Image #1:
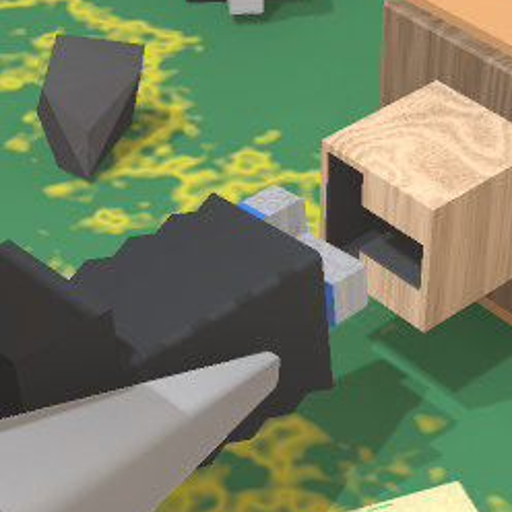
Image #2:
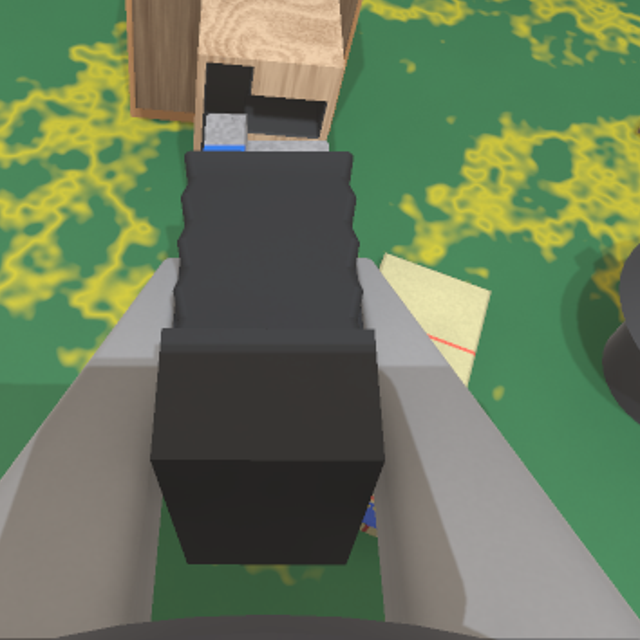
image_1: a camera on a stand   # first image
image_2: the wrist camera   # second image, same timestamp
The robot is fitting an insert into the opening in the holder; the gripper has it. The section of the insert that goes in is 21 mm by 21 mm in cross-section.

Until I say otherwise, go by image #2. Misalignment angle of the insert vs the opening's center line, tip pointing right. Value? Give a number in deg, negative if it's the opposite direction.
0

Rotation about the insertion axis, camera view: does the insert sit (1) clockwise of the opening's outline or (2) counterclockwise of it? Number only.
2

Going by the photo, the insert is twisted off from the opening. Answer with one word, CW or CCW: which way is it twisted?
CCW

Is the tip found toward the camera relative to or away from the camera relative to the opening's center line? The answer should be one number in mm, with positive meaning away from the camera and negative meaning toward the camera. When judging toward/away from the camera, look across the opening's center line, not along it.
-1.8

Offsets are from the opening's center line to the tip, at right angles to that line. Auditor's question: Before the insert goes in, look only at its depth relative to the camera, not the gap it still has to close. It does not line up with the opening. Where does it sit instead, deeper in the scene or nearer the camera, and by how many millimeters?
Nearer the camera, 1.8 mm

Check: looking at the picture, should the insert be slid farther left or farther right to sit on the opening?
Farther left

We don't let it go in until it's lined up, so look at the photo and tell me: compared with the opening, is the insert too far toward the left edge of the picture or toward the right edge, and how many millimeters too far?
Toward the right edge, 0.9 mm

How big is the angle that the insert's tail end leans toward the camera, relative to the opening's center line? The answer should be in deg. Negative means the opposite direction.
-1
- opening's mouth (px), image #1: [372, 236]
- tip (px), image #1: [324, 258]
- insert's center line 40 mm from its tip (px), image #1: [132, 370]
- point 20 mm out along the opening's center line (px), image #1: [284, 286]
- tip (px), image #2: [268, 154]
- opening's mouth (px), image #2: [263, 115]
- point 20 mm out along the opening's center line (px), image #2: [263, 196]
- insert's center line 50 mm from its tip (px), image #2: [267, 411]
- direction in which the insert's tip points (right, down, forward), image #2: [0.00, -0.85, 0.53]
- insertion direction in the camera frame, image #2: [0.00, -0.84, 0.54]
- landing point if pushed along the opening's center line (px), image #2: [268, 108]
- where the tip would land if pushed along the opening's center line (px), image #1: [376, 229]
